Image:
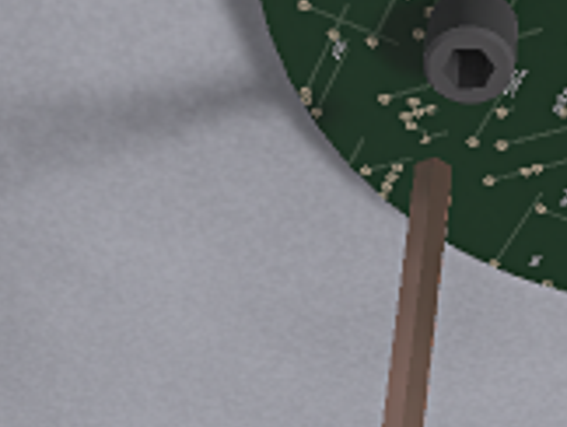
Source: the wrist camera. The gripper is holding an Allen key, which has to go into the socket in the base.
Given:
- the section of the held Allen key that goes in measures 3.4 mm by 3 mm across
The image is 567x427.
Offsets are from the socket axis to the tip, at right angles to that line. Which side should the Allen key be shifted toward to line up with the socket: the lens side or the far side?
the lens side
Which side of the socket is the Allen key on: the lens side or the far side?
the far side
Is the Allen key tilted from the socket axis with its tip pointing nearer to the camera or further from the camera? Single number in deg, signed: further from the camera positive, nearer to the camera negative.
1
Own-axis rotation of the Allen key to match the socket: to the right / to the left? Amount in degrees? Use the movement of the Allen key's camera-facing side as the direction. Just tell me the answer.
Right, 23 degrees
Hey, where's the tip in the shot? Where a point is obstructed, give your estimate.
[433, 172]
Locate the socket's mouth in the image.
[468, 69]
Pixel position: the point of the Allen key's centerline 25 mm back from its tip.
[406, 400]
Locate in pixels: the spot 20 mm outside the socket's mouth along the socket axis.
[452, 246]
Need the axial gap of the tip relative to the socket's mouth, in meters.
0.0054 m
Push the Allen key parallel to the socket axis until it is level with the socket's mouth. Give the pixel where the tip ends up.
[438, 126]
